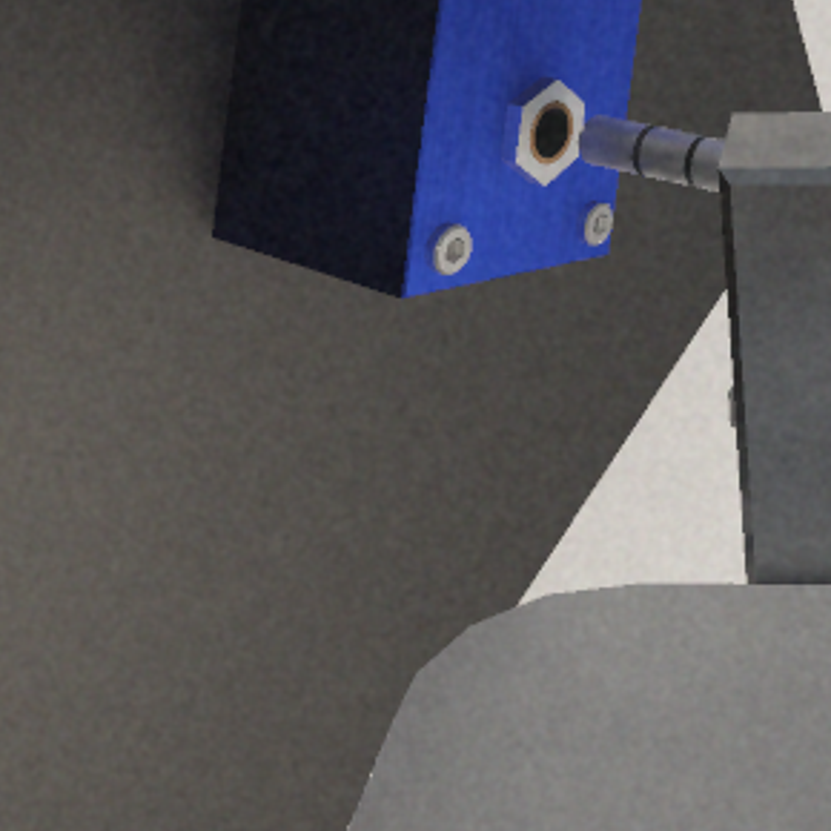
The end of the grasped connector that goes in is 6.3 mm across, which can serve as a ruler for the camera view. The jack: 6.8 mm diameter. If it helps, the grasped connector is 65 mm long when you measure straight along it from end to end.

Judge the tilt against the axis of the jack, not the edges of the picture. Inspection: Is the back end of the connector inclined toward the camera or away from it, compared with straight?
The back end is inclined 3° away from the camera.
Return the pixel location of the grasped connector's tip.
(588, 137)
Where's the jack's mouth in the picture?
(551, 132)
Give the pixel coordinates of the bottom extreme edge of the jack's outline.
(545, 158)
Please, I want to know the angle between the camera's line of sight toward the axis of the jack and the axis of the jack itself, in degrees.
51
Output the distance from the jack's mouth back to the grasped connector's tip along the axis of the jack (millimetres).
6
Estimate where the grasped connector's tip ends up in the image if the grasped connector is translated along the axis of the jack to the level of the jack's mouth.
(555, 130)
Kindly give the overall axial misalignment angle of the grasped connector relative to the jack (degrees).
3
